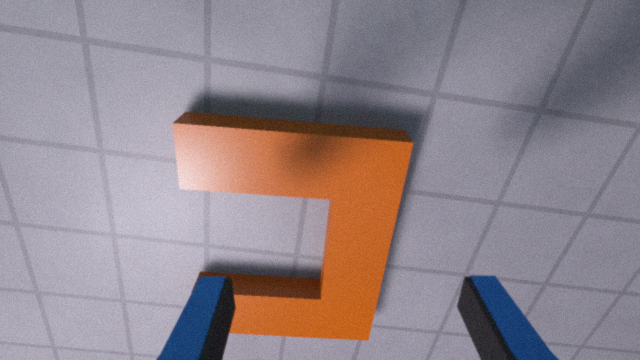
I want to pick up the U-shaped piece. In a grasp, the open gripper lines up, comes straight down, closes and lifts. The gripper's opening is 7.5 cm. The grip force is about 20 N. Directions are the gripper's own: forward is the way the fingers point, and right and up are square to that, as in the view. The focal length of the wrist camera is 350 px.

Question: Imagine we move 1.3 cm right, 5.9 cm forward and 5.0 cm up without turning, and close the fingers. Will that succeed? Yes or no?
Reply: No

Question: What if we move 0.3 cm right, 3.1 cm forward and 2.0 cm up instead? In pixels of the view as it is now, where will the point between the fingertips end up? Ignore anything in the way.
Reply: (351, 193)
